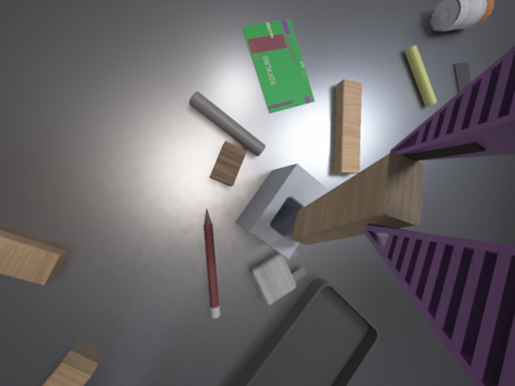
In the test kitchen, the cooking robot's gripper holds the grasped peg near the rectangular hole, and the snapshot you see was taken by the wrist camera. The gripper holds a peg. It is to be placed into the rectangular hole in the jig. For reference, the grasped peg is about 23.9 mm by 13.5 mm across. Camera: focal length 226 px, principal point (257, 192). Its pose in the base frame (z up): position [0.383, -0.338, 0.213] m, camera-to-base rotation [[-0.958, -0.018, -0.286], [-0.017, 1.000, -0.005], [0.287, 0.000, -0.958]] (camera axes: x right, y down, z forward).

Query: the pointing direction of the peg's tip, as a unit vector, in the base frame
[-0.12, 0.28, -0.95]

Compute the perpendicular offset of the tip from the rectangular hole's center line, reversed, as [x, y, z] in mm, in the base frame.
[10.3, -7.4, 0.0]

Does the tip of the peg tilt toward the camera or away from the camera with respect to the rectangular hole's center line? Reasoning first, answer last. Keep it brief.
Tip at (303, 227)
50 mm back along its center line: (336, 214)
If it were straight, that would be at (348, 240)
The difference has a component of 15.0 px toward the camera
At about 1.59 px/mm, that's 15.0 / 1.59 = 9.4 mm
Its back end leans asin(9.4 / 50) = 11° that way, so its tip points away from the camera
Answer: away

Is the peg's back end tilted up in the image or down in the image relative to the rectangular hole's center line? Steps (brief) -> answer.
Tip at (303, 227)
50 mm back along its center line: (336, 214)
If it were straight, that would be at (348, 240)
The difference has a component of 22.7 px up in the image
At about 1.88 px/mm, that's 22.7 / 1.88 = 12.1 mm
Its back end leans asin(12.1 / 50) = 14° that way, so its tip points down in the image
Answer: up

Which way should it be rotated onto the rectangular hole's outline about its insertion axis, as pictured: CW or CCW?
CW

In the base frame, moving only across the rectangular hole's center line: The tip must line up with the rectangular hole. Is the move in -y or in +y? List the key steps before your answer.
Move down in the image ≈ -4.5 mm, along [0.26, 0.97, 0.00]
Move away from the camera ≈ -11.8 mm, along [-0.97, 0.26, 0.00]
y: -4.5 × 0.97 + -11.8 × 0.26 = -7.4 mm
Answer: -y

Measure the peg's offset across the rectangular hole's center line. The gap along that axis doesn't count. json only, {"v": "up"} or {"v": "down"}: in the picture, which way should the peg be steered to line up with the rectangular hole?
{"v": "up"}

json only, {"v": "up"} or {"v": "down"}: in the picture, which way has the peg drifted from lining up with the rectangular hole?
{"v": "down"}

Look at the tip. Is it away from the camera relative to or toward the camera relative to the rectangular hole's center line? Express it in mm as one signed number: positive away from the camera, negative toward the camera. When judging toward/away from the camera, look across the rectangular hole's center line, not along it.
11.8

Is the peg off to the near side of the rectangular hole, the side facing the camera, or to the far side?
far

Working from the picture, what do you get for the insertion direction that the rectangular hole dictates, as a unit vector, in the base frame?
[0.00, 0.00, -1.00]

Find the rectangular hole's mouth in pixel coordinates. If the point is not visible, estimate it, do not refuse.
(287, 216)

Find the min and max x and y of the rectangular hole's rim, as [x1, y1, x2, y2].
[269, 195, 305, 238]

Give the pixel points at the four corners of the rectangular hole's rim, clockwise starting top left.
(289, 195), (305, 208), (286, 238), (269, 225)

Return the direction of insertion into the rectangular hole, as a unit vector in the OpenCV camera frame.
[-0.29, 0.00, 0.96]

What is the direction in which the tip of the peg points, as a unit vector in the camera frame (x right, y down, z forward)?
[-0.16, 0.28, 0.94]

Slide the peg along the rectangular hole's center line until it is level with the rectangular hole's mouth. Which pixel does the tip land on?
(299, 226)
